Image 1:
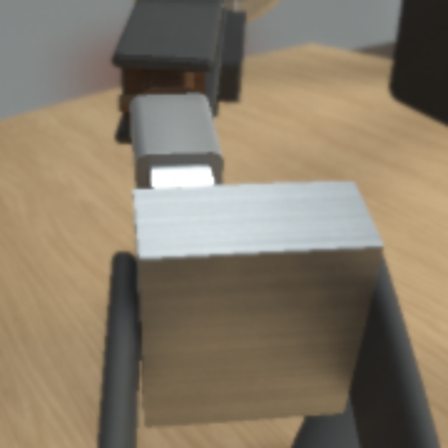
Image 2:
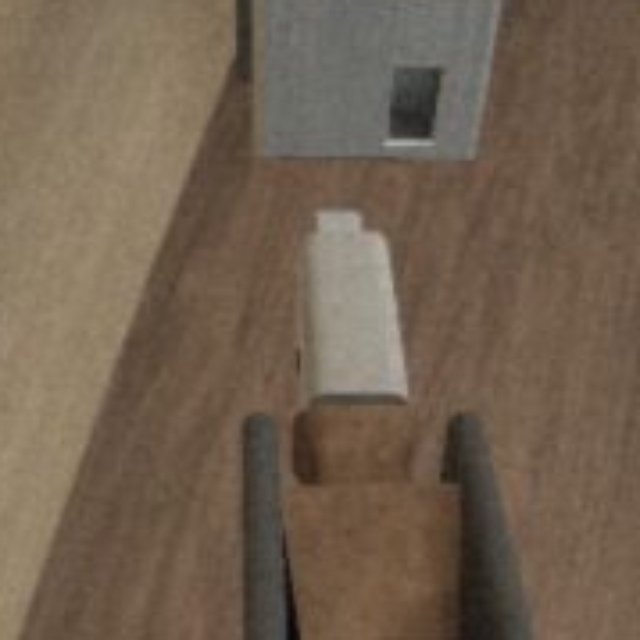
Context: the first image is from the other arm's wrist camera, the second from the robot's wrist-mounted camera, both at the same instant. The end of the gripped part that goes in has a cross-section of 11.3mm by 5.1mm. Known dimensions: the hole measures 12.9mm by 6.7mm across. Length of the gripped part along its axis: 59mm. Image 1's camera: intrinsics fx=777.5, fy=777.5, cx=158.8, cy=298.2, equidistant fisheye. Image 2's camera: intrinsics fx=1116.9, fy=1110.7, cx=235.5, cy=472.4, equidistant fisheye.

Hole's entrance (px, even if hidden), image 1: (207, 239)
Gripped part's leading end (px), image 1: (183, 197)
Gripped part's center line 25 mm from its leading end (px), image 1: (171, 130)
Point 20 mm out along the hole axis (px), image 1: (192, 165)
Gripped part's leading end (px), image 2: (335, 244)
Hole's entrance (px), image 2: (414, 107)
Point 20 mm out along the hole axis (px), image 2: (432, 194)
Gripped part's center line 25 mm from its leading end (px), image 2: (350, 397)
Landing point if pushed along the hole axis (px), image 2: (321, 108)
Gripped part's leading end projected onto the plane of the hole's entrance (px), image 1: (201, 305)

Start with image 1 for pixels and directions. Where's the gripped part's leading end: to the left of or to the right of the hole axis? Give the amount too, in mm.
2.7 mm left

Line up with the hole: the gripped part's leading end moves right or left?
Right

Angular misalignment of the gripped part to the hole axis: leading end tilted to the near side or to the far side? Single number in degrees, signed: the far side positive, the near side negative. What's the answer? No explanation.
0

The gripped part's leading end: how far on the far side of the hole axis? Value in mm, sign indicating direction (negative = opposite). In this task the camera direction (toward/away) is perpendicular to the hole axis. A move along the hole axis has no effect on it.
+13.0

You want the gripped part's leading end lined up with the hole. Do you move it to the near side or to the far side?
Near side

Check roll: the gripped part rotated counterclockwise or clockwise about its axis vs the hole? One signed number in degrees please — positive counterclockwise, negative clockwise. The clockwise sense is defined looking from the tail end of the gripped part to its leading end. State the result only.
+1
